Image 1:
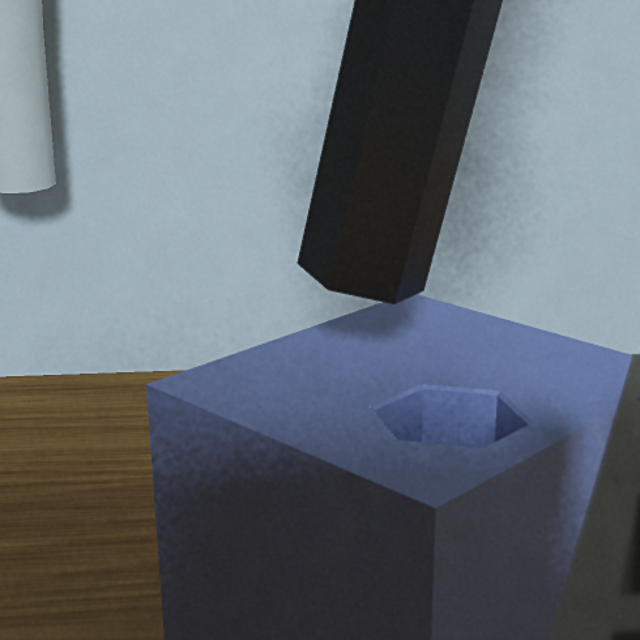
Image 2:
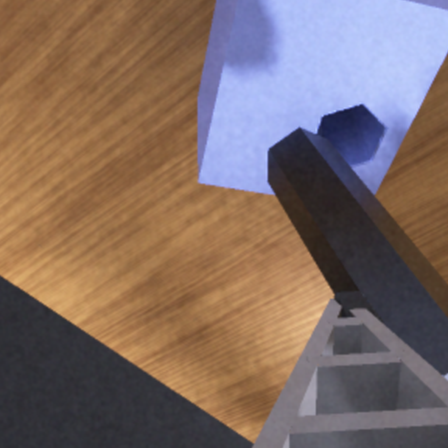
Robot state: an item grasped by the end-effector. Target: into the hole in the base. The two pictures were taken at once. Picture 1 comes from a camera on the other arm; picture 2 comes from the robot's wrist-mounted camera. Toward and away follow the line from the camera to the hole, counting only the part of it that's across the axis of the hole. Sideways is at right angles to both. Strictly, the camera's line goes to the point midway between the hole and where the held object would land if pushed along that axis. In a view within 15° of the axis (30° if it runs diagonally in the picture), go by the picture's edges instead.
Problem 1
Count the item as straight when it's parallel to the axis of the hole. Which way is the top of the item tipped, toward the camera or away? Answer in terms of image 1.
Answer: toward
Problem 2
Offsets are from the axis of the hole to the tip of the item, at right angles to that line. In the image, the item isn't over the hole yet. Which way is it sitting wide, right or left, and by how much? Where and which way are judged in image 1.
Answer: Left, 15.2 mm
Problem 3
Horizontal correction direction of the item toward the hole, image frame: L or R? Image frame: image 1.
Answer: R
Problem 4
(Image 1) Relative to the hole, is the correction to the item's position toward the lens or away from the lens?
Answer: Toward the lens
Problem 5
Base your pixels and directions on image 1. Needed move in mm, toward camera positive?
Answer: 13.3 mm
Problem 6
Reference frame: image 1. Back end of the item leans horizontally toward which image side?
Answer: Right
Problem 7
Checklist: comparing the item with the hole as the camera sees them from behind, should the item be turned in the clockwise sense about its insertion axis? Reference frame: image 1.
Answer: Yes
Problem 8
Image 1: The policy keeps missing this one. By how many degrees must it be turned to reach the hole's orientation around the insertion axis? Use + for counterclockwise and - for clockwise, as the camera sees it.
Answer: -14°
